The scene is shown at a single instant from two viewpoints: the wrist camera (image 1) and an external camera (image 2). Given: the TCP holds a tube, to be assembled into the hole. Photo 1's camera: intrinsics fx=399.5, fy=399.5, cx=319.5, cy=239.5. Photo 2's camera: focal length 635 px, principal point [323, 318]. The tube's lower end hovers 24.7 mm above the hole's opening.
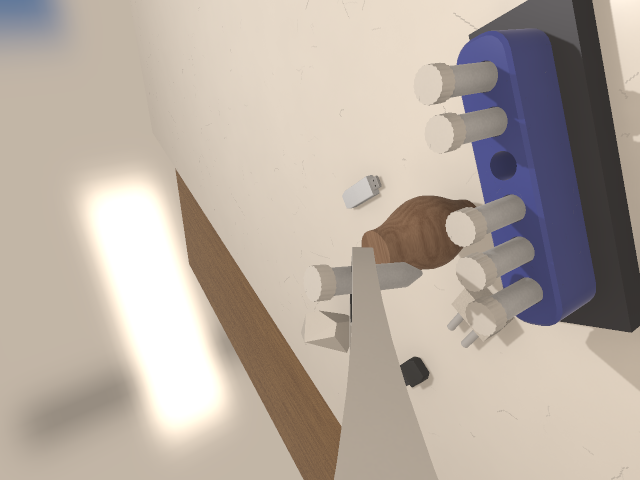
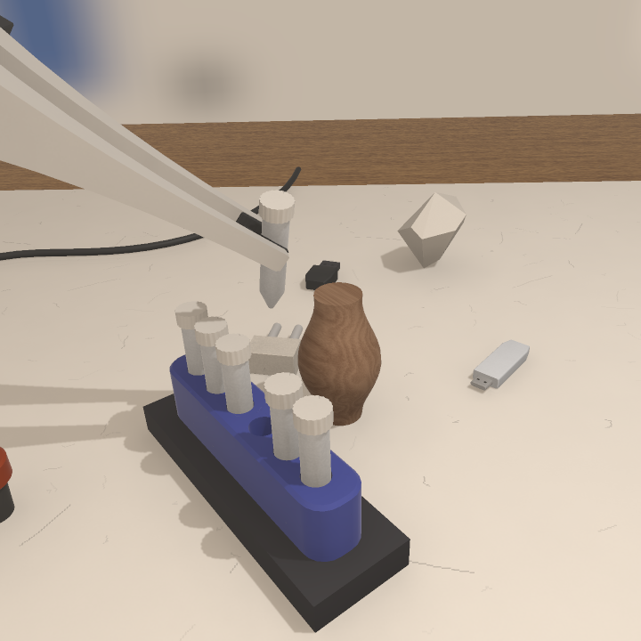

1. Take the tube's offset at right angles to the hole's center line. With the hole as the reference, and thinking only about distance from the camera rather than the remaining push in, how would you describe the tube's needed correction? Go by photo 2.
Closer to the camera
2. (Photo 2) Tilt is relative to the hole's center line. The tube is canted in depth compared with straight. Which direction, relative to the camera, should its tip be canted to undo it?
Toward the camera
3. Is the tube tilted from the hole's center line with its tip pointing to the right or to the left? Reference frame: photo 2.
Left
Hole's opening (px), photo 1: [503, 165]
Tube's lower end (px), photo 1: [420, 273]
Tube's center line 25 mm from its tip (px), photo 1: [371, 277]
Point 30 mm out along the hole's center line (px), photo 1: [445, 183]
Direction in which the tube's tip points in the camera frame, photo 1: [0.86, -0.03, 0.51]
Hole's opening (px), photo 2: [263, 426]
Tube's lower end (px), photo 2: [271, 306]
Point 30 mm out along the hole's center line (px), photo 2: [255, 357]
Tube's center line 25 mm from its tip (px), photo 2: [273, 256]
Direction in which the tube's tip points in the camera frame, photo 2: [-0.10, 0.72, 0.68]
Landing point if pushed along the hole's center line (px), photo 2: [275, 357]
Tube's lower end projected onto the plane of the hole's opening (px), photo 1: [461, 254]
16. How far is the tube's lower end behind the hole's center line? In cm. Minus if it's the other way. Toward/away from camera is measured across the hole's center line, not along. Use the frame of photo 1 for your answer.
3.48
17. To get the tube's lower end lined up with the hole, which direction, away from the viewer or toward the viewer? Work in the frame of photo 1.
Toward
